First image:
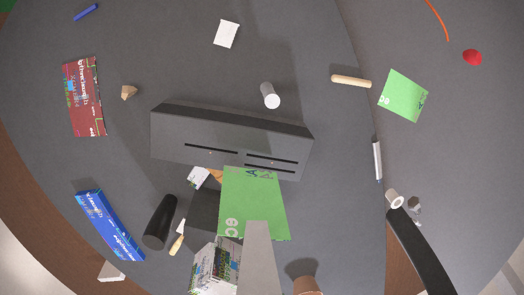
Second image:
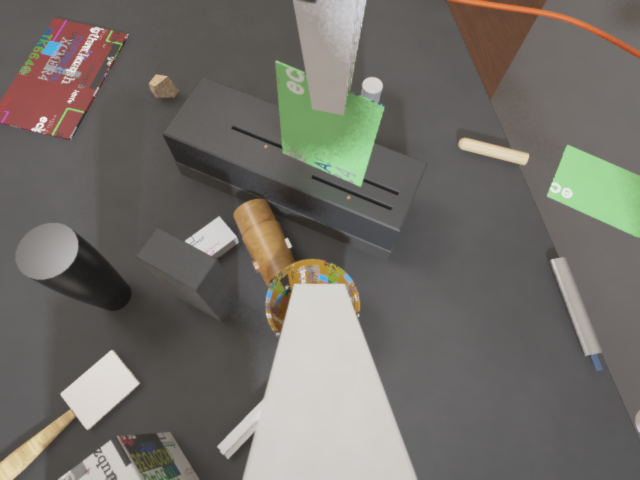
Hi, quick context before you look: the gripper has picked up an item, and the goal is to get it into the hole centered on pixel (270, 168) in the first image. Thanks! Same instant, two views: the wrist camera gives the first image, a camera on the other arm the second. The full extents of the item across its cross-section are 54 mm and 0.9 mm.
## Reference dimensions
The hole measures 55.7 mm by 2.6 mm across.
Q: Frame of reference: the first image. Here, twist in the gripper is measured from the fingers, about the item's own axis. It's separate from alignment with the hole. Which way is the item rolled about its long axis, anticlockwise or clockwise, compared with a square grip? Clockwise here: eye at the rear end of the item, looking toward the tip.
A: Clockwise
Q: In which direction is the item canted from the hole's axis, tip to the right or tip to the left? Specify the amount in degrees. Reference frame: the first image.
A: 1° left
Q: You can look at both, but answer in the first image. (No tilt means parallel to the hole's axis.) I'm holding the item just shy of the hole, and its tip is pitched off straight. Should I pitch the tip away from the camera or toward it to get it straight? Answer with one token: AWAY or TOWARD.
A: AWAY
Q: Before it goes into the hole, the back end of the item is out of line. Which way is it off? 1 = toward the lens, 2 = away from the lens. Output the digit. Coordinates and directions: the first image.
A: 2
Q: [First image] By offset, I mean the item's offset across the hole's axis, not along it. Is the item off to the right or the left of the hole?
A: It's off to the left.
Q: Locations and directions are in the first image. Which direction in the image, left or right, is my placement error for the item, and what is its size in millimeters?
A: Left, 20.6 mm
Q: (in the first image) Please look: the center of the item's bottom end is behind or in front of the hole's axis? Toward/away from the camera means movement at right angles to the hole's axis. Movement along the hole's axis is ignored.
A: In front
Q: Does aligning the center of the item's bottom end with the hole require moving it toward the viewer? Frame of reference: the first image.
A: No
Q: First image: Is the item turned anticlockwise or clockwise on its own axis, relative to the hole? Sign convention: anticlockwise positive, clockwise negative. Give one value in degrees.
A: 0
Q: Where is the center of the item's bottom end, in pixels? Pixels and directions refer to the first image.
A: (250, 169)
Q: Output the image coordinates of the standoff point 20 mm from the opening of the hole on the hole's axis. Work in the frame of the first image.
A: (272, 179)
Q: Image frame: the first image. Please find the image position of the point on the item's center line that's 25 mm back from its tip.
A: (251, 184)
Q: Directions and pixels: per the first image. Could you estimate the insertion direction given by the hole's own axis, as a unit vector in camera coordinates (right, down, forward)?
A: [-0.04, -0.46, 0.89]
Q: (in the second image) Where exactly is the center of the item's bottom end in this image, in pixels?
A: (321, 169)
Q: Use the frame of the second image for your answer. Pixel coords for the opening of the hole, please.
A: (351, 192)
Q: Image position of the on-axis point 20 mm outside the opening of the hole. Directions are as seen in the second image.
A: (354, 176)
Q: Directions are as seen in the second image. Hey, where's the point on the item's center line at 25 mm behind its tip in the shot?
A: (323, 149)
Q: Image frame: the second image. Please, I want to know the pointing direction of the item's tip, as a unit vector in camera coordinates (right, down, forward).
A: [-0.04, 0.30, 0.95]
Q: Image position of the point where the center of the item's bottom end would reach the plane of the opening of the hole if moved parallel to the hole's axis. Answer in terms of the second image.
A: (321, 177)
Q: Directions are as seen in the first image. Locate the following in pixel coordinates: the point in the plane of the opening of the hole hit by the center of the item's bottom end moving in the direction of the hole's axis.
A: (250, 164)
